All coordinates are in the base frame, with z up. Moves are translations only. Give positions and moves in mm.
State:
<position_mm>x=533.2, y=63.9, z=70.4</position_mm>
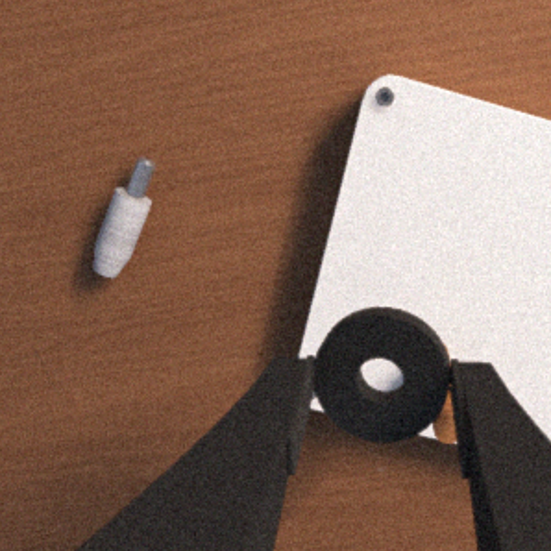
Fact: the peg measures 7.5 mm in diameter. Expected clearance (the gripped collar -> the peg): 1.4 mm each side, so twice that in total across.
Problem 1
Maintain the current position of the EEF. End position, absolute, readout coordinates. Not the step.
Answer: x=533.2, y=63.9, z=70.4
